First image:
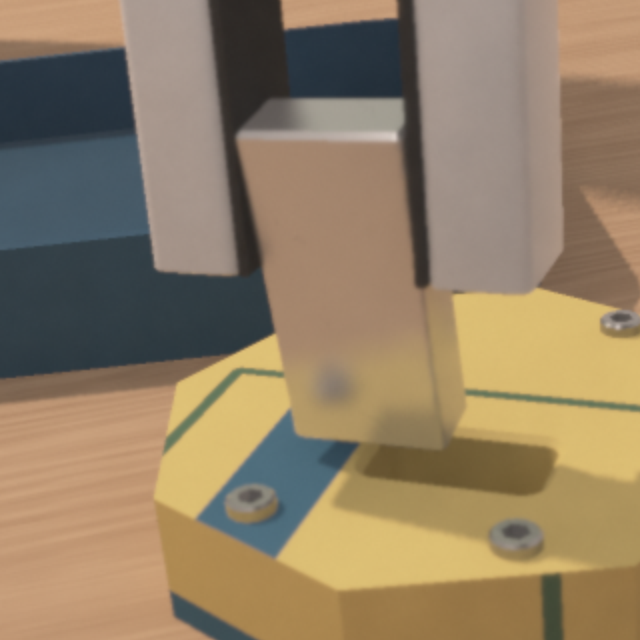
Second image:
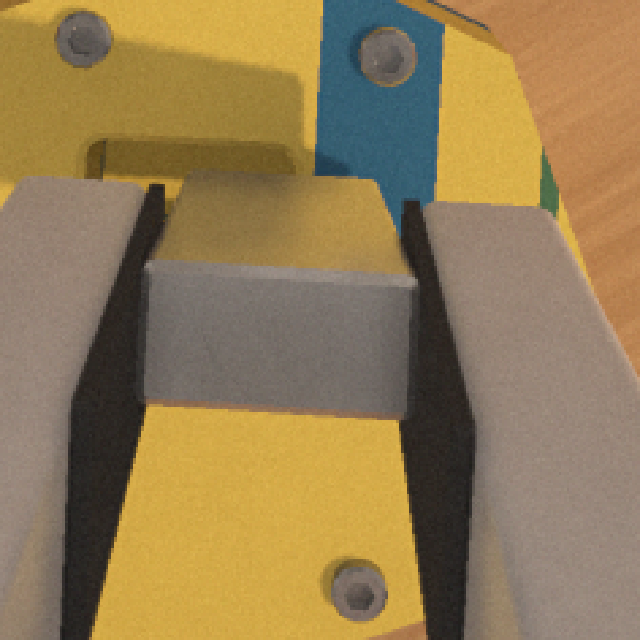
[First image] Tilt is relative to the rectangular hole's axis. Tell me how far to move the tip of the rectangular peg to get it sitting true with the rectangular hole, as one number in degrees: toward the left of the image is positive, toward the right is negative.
3°

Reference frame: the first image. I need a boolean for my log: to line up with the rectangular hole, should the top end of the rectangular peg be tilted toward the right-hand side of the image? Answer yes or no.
yes

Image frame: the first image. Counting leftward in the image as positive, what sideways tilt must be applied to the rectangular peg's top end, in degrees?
-3°

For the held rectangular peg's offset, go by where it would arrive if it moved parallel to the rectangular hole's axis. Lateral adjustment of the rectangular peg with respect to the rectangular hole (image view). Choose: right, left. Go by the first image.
Right

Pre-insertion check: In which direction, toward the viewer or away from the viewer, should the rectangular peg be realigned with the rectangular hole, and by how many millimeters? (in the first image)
Toward the viewer, 3.2 mm

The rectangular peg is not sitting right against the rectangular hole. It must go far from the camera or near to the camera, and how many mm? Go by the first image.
Near to the camera, by 3.2 mm.

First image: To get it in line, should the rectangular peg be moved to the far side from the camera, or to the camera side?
To the camera side, 3.2 mm.

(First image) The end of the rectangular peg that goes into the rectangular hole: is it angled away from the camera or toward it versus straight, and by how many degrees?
Away from the camera, 7°

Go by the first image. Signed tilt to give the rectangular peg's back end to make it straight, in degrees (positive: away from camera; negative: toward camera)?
+7°

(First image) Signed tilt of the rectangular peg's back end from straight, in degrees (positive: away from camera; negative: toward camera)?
-7°
